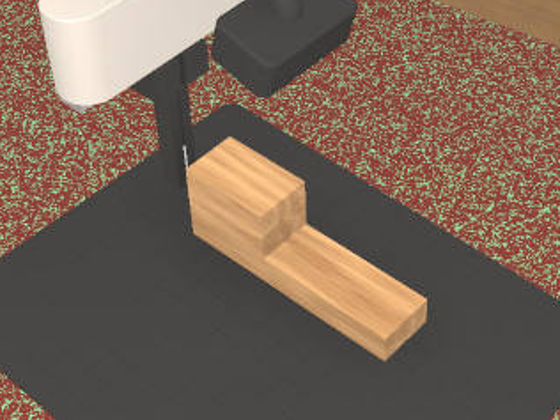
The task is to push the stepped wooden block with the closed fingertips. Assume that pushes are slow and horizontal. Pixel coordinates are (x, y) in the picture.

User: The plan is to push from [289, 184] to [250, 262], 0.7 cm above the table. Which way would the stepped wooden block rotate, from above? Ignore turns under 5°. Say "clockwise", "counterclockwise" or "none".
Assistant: counterclockwise
